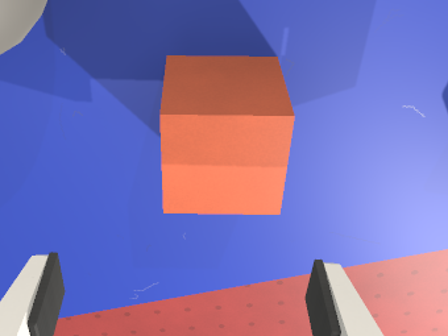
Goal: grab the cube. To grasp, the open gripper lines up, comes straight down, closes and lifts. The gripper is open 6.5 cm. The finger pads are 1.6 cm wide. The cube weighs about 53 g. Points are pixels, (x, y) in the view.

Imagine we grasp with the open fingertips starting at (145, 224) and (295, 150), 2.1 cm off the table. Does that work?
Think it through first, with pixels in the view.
Way in: clear.
The fingers overlap it by 1.7 cm from their tips.
They only catch its edge, so the first finger pushes it aside.
Answer: No
